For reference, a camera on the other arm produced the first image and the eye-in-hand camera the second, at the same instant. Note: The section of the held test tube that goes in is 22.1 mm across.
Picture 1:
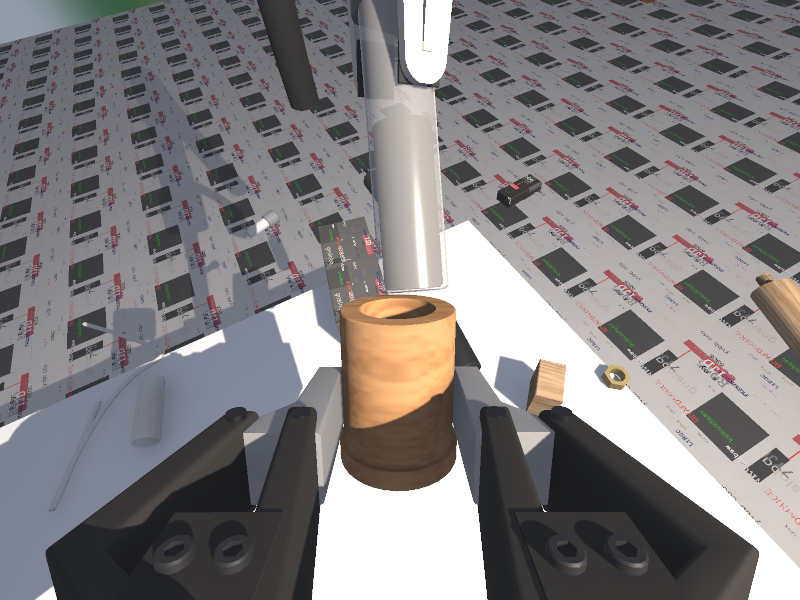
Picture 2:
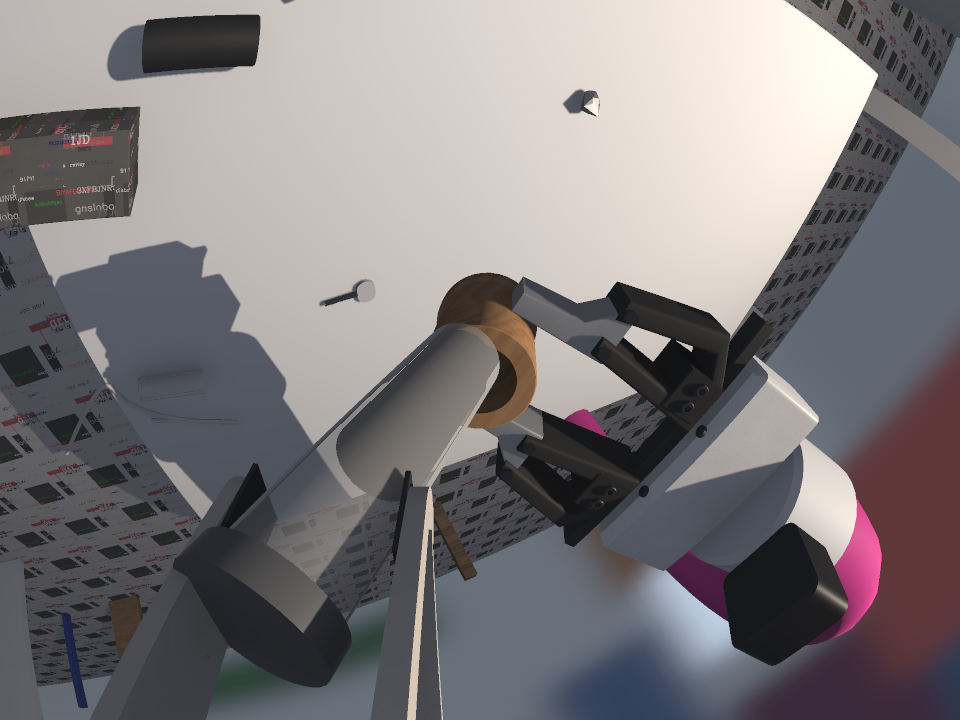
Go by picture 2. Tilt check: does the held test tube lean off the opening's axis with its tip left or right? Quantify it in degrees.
12° right

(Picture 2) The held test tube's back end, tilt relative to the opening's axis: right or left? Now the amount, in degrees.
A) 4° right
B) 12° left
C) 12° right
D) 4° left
B

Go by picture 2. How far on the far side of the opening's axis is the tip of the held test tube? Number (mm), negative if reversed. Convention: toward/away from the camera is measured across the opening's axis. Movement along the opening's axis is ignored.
-7.7

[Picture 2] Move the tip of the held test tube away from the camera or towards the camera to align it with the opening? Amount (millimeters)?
7.7 mm away
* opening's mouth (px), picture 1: [397, 307]
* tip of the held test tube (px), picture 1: [414, 291]
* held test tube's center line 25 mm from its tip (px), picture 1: [408, 212]
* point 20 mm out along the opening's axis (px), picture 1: [397, 241]
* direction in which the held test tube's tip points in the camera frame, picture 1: [0.08, 1.00, 0.03]
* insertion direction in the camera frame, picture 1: [0.01, 0.97, 0.24]
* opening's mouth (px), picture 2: [477, 380]
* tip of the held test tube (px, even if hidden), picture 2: [462, 358]
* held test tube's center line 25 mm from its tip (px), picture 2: [429, 399]
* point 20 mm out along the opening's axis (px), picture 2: [471, 417]
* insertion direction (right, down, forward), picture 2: [0.07, -0.45, 0.89]
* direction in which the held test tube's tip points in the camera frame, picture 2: [0.28, -0.39, 0.88]
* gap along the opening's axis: 3.4 mm
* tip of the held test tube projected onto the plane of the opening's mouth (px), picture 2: [463, 353]
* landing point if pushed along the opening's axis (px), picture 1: [414, 301]

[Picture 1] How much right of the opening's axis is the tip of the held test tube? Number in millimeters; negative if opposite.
5.2

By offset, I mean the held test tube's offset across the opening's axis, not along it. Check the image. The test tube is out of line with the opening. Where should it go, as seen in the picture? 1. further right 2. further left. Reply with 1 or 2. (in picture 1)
2

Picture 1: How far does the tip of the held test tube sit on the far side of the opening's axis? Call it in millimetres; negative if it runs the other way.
7.9

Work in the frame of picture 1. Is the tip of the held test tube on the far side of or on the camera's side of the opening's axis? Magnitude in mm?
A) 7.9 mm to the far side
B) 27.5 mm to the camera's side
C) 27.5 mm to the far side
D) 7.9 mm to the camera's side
A
